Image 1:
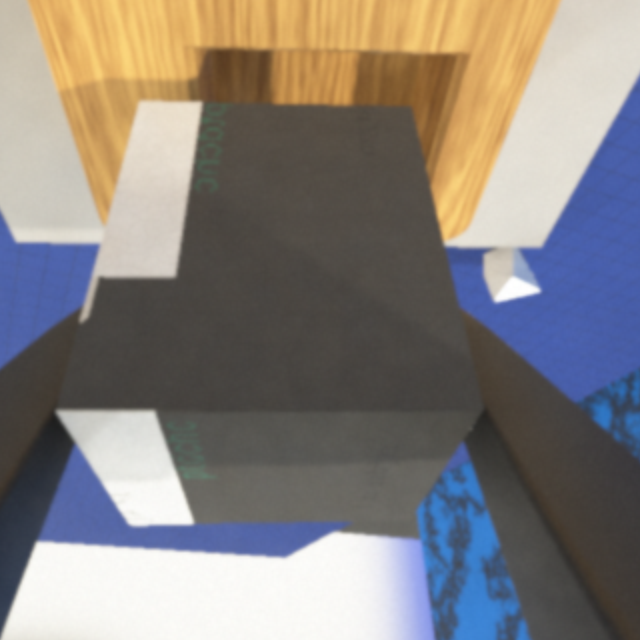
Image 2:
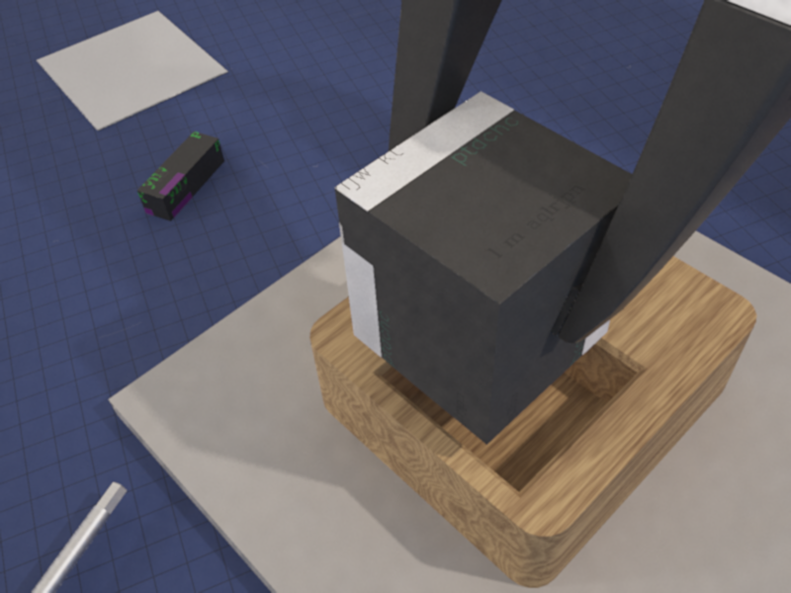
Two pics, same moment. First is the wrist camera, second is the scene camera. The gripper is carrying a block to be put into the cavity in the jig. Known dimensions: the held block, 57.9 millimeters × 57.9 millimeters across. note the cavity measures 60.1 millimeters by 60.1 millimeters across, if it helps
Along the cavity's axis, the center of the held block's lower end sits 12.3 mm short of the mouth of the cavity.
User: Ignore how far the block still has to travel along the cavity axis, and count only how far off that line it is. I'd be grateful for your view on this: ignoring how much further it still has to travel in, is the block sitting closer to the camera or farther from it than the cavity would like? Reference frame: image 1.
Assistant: farther
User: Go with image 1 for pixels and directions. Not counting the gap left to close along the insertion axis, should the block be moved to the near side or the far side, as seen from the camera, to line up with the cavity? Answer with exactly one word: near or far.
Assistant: near
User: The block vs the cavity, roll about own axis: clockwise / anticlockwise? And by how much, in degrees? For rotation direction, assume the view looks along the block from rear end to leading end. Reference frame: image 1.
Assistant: 0.0°
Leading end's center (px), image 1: (275, 193)
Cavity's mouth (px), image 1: (319, 151)
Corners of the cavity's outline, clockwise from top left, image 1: (192, 53), (460, 59), (412, 224), (211, 222)
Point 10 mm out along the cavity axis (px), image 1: (321, 180)
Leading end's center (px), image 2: (479, 333)
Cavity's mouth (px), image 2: (508, 370)
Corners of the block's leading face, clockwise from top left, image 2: (353, 335), (473, 242), (606, 332), (486, 445)
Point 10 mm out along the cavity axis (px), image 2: (510, 352)
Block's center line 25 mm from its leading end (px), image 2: (482, 283)
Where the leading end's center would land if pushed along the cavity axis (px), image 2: (478, 355)
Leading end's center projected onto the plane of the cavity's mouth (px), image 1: (276, 157)
